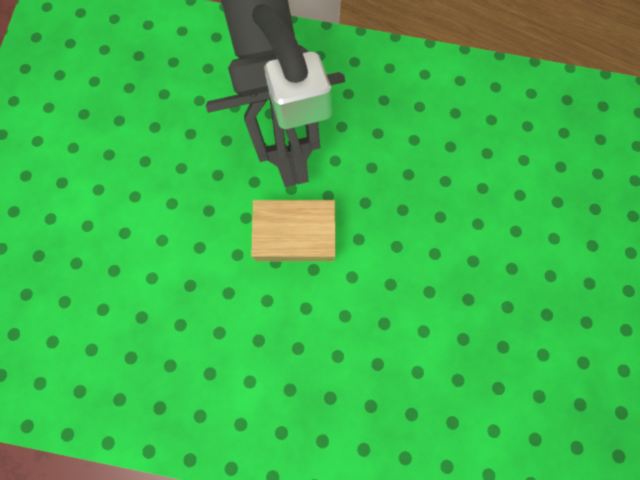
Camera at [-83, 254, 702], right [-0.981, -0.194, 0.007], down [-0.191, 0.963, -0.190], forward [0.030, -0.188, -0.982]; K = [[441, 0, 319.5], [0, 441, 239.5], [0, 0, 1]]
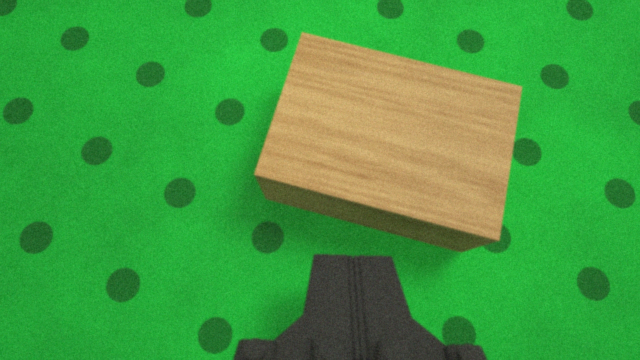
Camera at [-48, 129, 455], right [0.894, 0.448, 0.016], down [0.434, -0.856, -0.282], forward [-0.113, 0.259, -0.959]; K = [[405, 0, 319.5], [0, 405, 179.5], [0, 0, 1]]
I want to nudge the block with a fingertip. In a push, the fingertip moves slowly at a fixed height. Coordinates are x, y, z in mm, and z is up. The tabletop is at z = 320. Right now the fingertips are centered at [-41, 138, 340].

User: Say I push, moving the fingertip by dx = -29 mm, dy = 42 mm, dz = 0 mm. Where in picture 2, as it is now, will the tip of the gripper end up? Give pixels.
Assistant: [324, 112]

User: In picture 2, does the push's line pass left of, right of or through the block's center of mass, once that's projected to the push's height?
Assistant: Left of it

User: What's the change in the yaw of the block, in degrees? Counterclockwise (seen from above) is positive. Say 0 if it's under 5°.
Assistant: -35

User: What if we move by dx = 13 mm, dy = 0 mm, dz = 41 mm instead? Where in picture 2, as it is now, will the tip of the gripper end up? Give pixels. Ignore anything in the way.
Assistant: [441, 305]
